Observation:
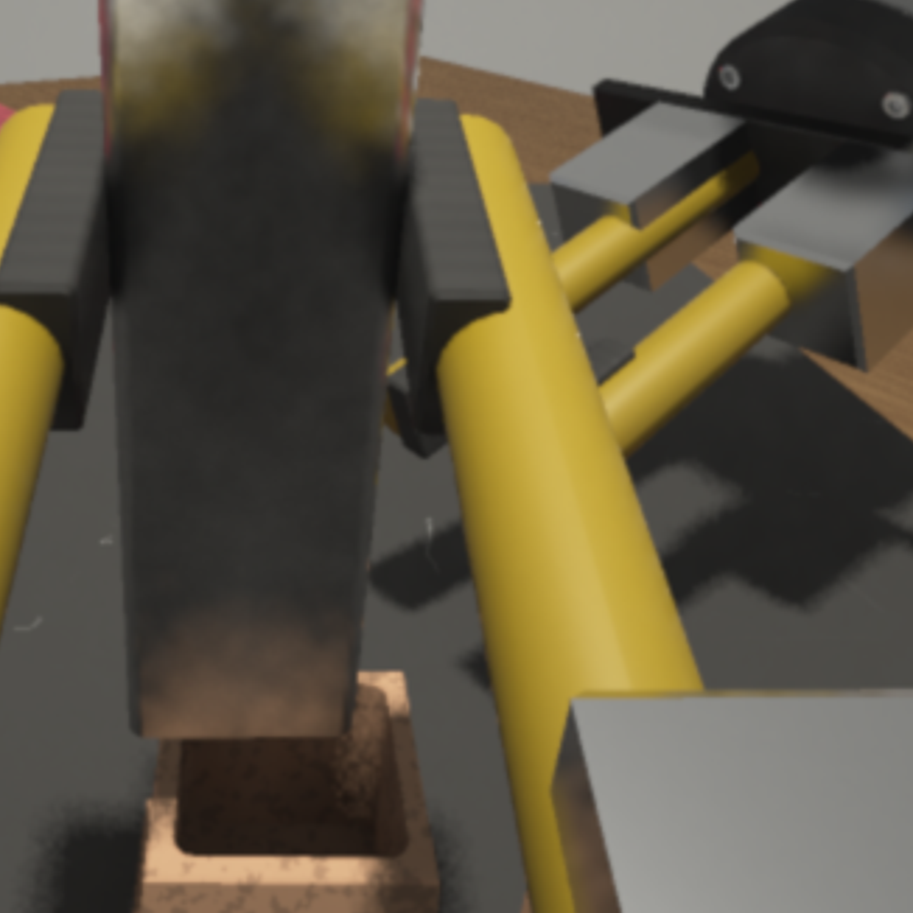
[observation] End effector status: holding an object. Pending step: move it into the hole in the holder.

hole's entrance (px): [289, 761]
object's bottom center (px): [244, 631]
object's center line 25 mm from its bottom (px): [248, 478]
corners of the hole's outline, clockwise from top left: [186, 680], [385, 684], [411, 858], [170, 856]
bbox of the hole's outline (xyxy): [170, 680, 411, 858]
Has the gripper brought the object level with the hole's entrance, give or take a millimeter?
no
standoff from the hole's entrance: 14.4 mm
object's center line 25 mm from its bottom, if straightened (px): [256, 431]
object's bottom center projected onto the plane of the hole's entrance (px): [237, 741]
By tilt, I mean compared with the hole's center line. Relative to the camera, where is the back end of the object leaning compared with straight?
Toward the camera
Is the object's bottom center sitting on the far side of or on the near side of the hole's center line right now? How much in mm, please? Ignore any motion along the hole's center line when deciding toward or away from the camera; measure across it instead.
2.6 mm to the far side
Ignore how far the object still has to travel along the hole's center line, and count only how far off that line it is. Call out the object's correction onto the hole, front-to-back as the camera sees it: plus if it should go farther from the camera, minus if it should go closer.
-2.6 mm
